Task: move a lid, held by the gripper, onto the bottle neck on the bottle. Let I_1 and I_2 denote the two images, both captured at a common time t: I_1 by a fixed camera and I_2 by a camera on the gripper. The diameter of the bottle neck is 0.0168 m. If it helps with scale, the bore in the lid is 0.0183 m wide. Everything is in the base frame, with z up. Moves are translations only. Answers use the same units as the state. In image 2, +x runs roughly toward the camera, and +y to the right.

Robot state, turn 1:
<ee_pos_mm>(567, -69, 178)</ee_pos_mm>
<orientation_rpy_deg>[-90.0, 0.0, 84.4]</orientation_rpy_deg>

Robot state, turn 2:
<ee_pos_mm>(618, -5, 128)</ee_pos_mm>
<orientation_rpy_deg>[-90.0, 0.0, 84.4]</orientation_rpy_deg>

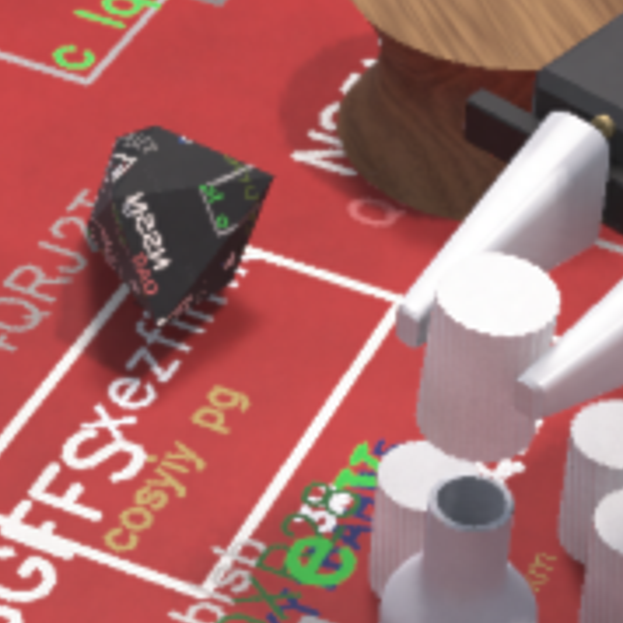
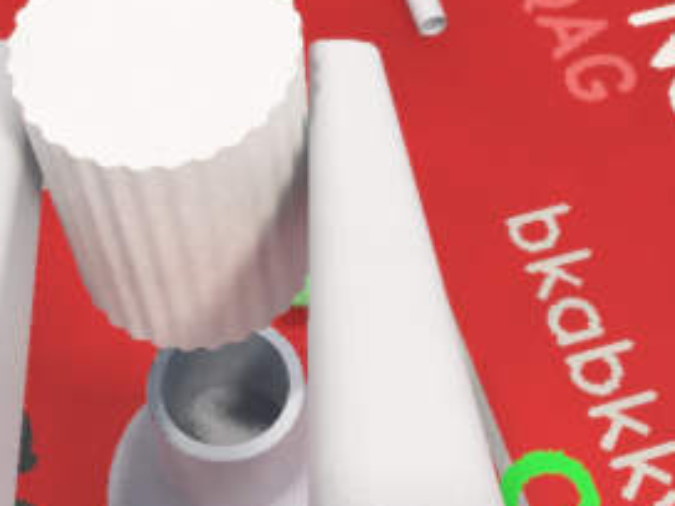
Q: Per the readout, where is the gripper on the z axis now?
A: 128 mm
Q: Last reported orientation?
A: [-90.0, 0.0, 84.4]
